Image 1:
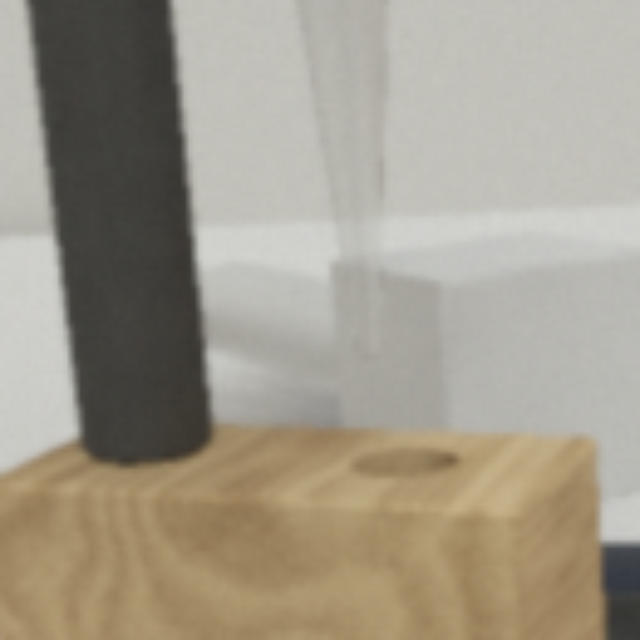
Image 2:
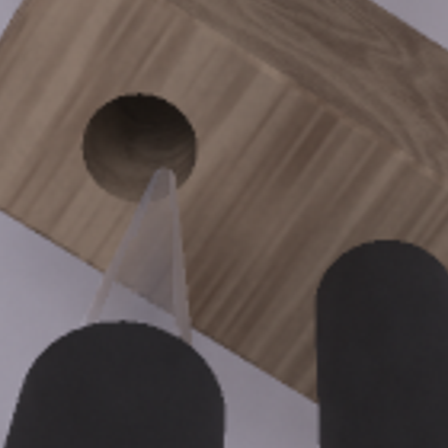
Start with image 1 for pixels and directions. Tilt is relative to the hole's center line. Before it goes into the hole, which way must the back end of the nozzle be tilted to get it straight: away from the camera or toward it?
The back end must be tilted 2.2° toward the camera.
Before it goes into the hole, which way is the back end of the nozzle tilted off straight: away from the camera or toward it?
The back end is tilted 2.2° away from the camera.
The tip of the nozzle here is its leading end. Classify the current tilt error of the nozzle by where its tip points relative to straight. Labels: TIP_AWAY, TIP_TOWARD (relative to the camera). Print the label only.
TIP_TOWARD
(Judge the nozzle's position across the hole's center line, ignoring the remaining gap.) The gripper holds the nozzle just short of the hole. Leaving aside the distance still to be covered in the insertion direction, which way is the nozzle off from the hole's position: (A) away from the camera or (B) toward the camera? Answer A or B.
B
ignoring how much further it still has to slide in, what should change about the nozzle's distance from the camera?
make it farther
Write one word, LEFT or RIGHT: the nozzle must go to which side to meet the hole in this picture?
RIGHT
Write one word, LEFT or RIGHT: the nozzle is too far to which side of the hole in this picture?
LEFT
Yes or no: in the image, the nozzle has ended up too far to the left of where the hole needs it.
Yes
